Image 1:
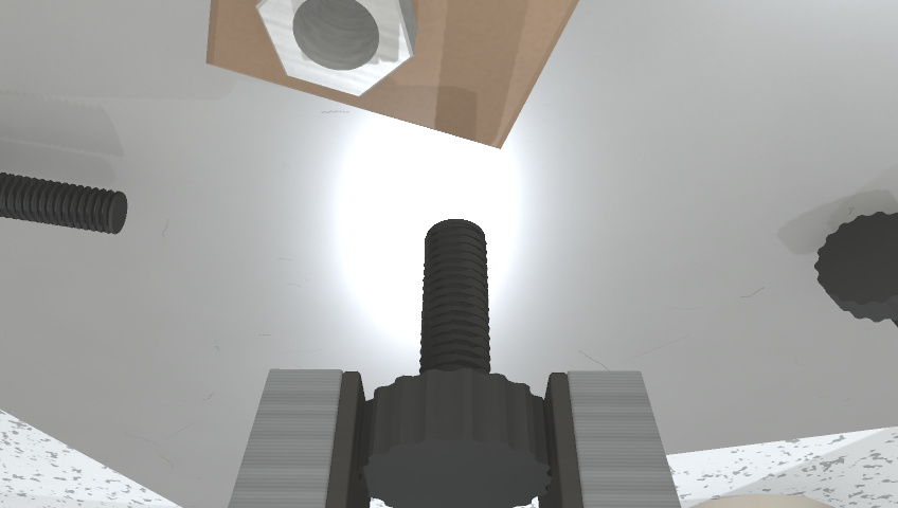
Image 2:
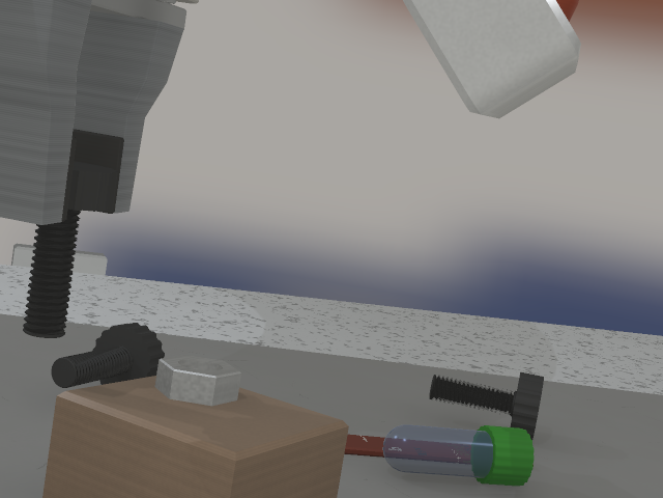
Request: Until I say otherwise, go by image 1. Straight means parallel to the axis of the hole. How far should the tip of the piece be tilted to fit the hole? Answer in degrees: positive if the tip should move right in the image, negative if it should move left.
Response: +2°

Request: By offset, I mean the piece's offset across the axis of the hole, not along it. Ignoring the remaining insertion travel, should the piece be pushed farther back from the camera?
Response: No.

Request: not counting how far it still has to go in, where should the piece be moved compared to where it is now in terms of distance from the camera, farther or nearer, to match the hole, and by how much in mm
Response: nearer, 31.5 mm

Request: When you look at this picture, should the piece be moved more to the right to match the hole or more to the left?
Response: left

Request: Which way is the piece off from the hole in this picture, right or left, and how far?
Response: Right, 20.2 mm
